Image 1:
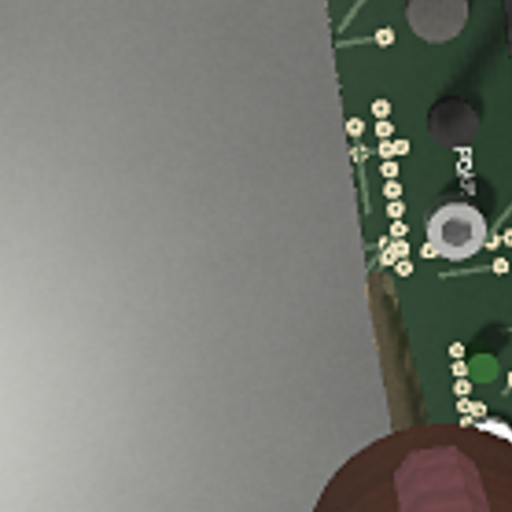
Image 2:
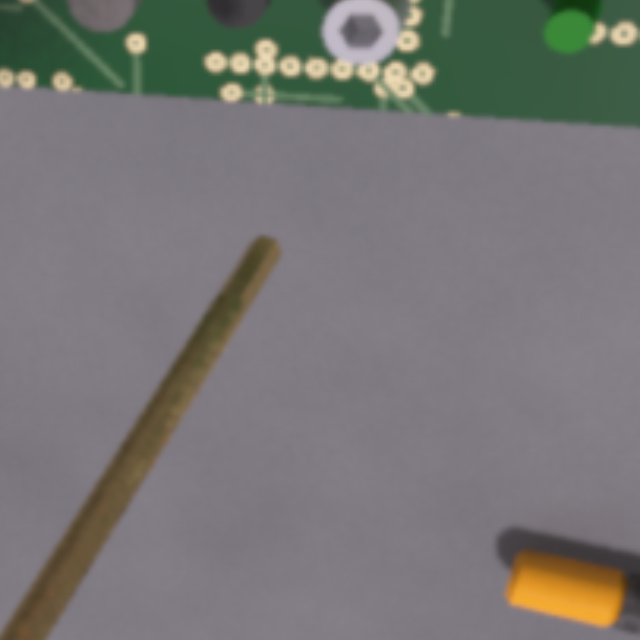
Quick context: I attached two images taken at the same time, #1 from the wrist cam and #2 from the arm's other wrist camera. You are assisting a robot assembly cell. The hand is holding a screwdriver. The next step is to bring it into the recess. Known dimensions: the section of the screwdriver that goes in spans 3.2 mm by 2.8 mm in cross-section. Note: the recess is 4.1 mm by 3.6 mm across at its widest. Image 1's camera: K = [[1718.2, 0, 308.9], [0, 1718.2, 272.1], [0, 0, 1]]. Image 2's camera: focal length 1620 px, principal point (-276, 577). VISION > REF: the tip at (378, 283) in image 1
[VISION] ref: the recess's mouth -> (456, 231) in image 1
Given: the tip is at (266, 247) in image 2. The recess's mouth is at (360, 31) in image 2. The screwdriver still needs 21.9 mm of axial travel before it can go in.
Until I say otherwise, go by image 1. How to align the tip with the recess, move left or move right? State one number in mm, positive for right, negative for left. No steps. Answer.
+10.1
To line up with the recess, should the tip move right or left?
right
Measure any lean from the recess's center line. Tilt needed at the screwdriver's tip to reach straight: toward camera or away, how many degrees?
Toward, 3°
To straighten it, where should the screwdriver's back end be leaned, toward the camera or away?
It should be leaned away from the camera.
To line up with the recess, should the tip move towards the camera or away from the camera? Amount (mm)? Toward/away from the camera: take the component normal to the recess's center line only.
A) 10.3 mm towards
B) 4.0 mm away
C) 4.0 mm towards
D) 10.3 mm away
B
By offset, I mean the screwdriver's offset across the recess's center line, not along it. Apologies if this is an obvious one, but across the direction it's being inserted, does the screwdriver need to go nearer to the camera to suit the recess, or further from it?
further
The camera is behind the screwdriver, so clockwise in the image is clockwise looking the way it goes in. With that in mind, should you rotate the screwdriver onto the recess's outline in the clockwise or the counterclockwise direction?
Rotate it in the counterclockwise direction.
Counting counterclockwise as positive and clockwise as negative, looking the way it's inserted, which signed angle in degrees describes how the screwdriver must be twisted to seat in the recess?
9°
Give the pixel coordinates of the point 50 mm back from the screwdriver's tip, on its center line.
(416, 446)
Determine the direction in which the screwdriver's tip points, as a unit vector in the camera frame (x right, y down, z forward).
[-0.02, -0.25, 0.97]
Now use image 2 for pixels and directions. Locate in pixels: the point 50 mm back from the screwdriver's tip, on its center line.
(44, 603)
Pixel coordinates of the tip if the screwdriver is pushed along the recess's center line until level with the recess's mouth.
(326, 127)
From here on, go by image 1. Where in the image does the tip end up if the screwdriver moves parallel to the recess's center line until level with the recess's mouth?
(366, 225)
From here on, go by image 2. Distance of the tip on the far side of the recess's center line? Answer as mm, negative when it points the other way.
+10.8
